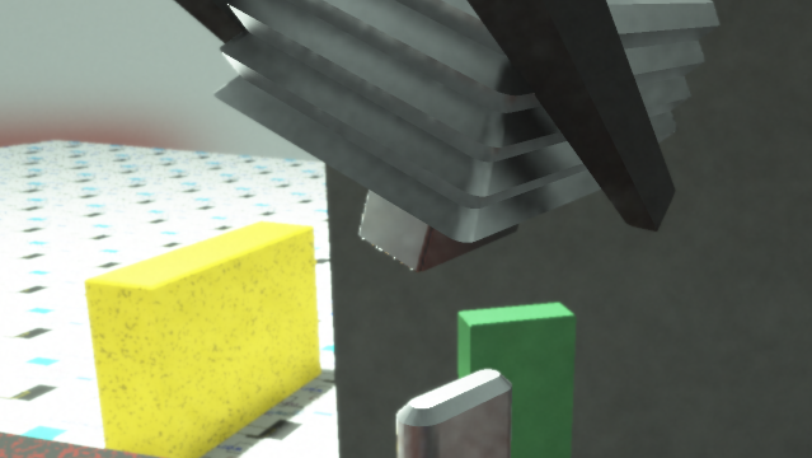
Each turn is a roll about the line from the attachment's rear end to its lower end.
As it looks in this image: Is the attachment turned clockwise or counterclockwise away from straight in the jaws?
counterclockwise
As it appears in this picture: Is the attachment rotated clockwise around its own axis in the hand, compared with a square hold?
no
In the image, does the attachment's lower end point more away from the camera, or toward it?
away
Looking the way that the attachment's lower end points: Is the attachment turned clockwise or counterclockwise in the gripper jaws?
counterclockwise
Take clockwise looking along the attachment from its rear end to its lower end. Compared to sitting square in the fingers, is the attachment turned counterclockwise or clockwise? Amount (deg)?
counterclockwise, 7.4°
